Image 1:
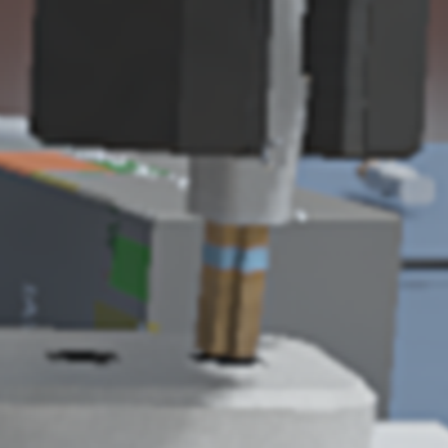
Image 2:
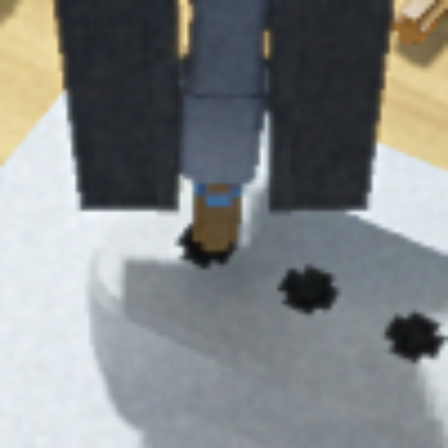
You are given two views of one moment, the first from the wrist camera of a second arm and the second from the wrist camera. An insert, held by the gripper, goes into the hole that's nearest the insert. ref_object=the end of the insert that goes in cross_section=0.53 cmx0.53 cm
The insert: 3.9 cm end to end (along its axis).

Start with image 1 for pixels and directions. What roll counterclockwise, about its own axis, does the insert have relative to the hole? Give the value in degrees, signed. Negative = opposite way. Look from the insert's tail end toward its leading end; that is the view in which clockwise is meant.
28

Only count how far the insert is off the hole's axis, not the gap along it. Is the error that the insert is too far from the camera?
No

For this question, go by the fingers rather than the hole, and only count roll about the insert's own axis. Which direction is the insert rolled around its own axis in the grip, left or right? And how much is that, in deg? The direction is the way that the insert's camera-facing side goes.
0°
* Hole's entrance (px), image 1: (227, 359)
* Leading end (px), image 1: (225, 349)
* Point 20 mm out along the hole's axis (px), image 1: (242, 132)
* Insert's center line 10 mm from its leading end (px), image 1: (236, 236)
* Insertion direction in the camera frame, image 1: [-0.06, 1.00, 0.07]
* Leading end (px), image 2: (215, 233)
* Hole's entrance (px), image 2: (206, 244)
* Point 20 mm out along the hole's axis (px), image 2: (212, 123)
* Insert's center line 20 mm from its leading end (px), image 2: (222, 105)
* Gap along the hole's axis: 1 mm
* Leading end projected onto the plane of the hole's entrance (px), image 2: (215, 239)
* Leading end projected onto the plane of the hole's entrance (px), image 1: (224, 361)

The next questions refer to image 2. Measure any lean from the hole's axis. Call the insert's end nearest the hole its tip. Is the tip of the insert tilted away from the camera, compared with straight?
No

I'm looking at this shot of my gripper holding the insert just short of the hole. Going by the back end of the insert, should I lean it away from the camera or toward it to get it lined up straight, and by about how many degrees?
Toward the camera, 2°
